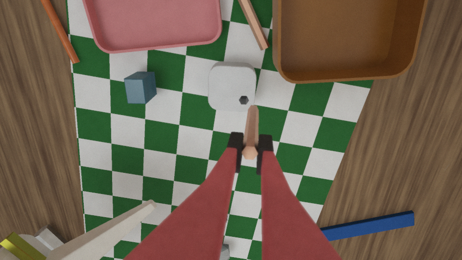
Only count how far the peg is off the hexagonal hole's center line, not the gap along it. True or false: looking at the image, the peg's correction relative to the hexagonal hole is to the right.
False

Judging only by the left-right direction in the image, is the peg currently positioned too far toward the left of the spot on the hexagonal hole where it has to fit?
No

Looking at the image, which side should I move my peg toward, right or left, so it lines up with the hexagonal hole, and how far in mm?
Left, 8 mm

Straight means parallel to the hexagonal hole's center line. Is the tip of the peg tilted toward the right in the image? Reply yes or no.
yes

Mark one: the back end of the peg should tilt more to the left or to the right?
right

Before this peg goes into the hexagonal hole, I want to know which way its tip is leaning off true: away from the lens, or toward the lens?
Away from the lens

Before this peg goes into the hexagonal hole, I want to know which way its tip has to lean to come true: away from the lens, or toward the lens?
Toward the lens

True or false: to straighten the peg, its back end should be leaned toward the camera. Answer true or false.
false

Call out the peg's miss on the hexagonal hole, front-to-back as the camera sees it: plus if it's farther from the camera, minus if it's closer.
+4 mm
